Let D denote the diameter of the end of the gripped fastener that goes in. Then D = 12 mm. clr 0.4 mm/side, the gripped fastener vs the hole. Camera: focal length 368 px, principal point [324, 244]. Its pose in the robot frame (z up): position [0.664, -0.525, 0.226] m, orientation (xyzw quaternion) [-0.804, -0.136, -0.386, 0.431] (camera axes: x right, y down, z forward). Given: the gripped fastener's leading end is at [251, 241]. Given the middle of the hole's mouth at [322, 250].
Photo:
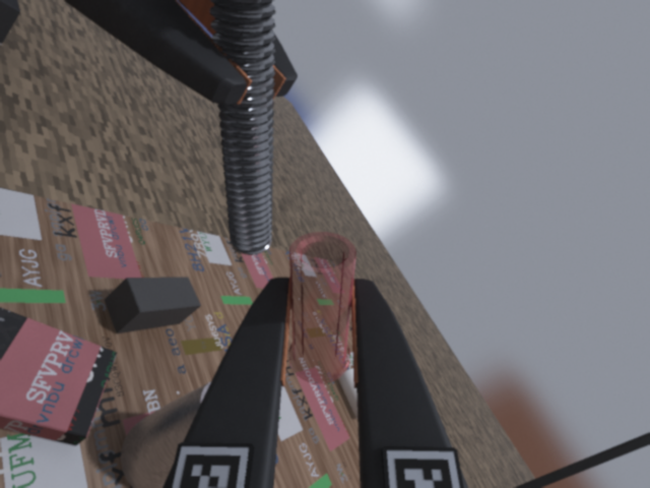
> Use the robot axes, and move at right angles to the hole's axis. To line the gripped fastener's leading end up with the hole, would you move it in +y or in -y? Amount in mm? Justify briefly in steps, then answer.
Move right ≈ 20.4 mm, along [0.69, -0.01, 0.72]
Move away from the camera ≈ -4.5 mm, along [0.01, 1.00, 0.01]
y: 20.4 × -0.01 + -4.5 × 1.0 = -4.7 mm
=> 4.7 mm -y
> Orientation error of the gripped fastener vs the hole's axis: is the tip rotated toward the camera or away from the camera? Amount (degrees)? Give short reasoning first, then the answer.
If it were straight, the gripped fastener would be seen about 54° from end-on
It's seen about 46° from end-on
Its back end leans 54 - 46 = 8° toward the camera, so its tip points away from the camera
=> 8 deg away
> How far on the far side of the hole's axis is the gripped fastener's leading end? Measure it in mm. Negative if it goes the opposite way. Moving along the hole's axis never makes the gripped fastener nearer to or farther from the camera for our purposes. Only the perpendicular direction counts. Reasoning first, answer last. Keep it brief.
Tip at [251, 241], hole at [322, 250]
Gap along the axis ≈ 1.0 mm
Pushed straight in, it lands at [251, 244]
Its miss has a component of 9.3 px away from the camera
Scale that way ≈ 2.08 px/mm
Offset = 9.3 / 2.08 = 4.5 mm
=> +4.5
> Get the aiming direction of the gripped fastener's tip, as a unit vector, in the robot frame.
[0.67, 0.15, -0.73]
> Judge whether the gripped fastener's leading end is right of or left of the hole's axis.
left
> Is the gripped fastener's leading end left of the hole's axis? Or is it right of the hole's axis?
left
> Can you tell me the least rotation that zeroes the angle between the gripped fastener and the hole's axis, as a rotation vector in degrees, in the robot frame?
[-6, -4, -6]
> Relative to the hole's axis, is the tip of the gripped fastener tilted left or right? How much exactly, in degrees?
4 deg left
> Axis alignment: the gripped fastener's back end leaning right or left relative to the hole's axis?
right
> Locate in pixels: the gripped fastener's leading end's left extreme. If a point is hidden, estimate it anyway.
[230, 241]
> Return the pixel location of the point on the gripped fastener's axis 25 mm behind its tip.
[248, 167]
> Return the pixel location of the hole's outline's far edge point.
[320, 237]
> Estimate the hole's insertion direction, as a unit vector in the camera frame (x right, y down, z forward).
[-0.03, 0.80, 0.59]
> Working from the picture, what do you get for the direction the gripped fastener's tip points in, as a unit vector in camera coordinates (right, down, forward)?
[-0.11, 0.71, 0.69]
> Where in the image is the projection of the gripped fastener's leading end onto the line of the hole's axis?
[322, 247]
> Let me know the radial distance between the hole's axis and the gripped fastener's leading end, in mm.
20.9
